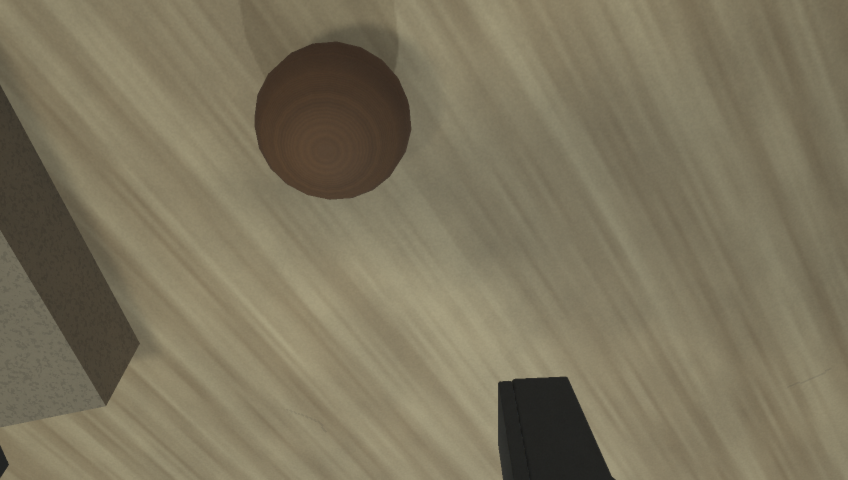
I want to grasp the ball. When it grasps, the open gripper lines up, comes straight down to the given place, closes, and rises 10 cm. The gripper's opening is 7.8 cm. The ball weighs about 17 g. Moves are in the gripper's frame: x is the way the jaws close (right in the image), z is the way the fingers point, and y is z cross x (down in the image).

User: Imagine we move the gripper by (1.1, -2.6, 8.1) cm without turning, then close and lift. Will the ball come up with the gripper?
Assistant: Yes.

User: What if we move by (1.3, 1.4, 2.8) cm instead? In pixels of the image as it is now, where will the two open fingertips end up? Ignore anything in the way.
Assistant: (159, 382) and (550, 365)

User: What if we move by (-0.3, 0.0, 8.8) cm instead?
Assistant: (153, 191) and (449, 177)
